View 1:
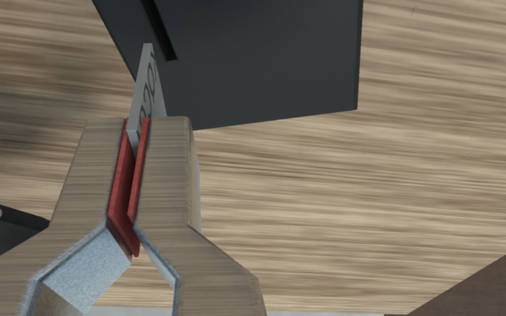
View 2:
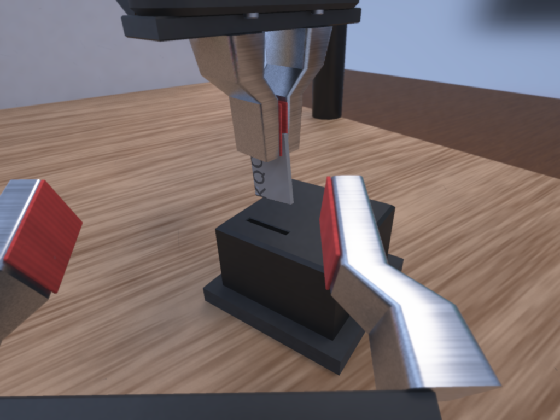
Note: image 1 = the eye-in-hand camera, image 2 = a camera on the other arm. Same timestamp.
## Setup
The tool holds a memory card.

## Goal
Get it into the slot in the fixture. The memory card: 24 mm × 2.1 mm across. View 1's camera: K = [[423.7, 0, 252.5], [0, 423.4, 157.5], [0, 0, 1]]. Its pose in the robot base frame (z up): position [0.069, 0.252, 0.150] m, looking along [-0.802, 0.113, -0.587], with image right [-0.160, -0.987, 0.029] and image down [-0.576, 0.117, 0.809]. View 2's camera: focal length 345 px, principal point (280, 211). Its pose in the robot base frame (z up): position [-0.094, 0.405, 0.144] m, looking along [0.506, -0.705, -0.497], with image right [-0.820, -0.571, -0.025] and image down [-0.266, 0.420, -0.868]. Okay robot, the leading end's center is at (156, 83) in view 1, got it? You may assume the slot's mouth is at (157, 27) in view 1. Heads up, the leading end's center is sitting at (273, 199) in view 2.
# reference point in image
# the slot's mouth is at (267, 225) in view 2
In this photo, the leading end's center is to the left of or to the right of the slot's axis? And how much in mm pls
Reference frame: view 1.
2 mm right
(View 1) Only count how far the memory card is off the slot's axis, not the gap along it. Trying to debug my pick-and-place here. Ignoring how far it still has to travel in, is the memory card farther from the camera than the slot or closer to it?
Farther
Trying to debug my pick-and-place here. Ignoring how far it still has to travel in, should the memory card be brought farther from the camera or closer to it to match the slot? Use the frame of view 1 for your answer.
Closer
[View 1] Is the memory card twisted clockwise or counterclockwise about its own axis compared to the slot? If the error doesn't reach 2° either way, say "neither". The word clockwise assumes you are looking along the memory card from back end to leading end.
clockwise
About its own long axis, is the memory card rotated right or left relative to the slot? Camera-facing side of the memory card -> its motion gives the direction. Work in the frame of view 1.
right
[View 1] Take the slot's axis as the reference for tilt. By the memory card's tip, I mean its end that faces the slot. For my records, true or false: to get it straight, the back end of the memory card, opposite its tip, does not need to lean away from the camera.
False
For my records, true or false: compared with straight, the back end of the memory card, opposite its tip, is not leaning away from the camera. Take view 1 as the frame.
True
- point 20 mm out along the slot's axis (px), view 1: (149, 77)
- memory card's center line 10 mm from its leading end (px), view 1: (152, 106)
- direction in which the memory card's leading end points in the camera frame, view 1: [-0.07, -0.72, 0.69]
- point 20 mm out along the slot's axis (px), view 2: (265, 190)
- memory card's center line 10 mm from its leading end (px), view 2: (271, 179)
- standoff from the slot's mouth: 17 mm
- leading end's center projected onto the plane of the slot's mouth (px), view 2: (275, 228)
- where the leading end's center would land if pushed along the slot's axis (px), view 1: (162, 41)
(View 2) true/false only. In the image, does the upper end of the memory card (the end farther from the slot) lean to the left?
true
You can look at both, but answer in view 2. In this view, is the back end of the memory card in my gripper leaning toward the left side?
Yes
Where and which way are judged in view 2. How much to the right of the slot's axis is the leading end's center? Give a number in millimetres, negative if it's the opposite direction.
+4
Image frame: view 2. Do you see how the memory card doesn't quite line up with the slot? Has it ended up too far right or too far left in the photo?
It's ended up too far right.
